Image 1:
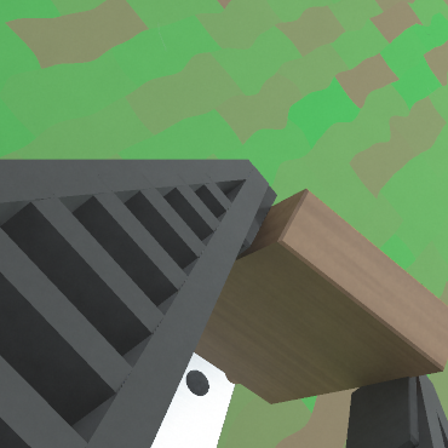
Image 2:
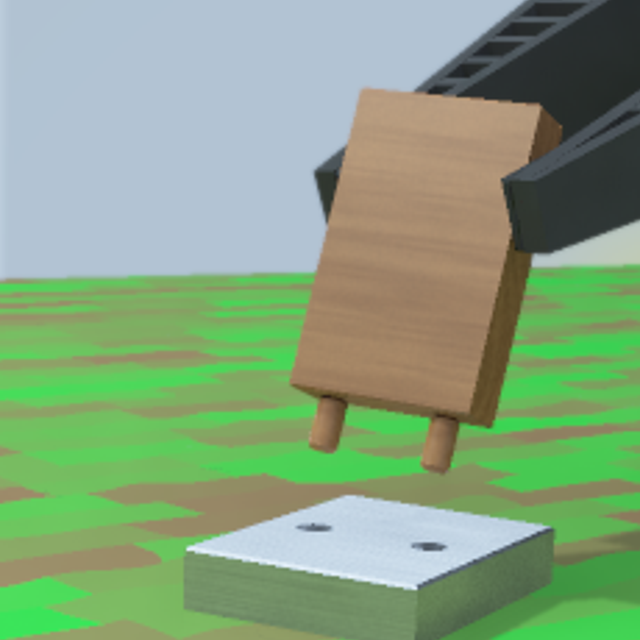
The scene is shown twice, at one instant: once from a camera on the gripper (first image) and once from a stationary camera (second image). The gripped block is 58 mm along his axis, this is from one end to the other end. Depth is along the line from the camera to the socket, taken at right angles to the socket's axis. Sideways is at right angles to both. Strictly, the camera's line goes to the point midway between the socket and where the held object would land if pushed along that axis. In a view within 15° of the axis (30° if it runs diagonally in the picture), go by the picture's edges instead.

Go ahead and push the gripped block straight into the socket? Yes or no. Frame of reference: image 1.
No. Swing the gripped block's tail end 7° toward the top of the picture and 19° to the far side, pivoting on its tip. Move the gripped block 2 mm toward the top of the picture and 2 mm to the far side. Then push it straight in.

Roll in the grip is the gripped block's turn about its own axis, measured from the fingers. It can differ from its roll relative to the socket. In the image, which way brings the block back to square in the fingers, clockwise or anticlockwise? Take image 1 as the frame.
clockwise

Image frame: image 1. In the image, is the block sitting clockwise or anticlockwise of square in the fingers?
anticlockwise
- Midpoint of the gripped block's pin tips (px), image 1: (193, 344)
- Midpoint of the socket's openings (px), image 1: (157, 357)
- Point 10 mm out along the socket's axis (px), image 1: (187, 336)
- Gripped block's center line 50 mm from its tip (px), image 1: (345, 293)
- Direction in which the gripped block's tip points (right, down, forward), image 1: [-0.63, 0.22, 0.75]
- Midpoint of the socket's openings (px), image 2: (371, 537)
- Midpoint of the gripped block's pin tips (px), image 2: (377, 460)
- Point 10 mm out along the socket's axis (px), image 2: (374, 474)
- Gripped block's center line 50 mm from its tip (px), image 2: (450, 155)
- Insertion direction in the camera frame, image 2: [-0.07, 0.97, 0.23]
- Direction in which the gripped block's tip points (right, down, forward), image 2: [-0.22, 0.97, -0.09]
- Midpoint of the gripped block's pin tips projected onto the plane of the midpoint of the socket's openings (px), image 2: (373, 533)
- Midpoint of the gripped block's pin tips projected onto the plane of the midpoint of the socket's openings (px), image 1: (157, 368)

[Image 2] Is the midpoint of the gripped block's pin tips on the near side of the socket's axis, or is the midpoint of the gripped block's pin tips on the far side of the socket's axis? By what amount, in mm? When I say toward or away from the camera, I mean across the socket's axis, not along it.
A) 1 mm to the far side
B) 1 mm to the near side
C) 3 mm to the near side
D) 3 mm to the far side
D

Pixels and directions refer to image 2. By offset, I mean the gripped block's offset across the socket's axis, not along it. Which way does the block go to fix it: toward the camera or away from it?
Toward the camera, 3 mm.
